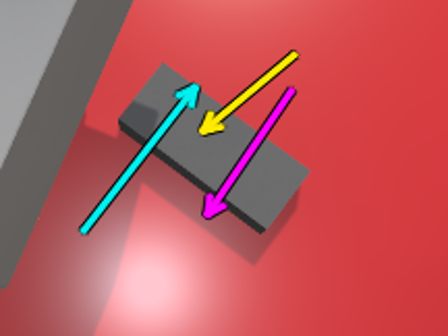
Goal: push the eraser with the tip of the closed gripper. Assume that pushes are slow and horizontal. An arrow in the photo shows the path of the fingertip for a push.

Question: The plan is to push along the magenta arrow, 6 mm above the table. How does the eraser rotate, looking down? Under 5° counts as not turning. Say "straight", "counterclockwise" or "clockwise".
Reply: clockwise
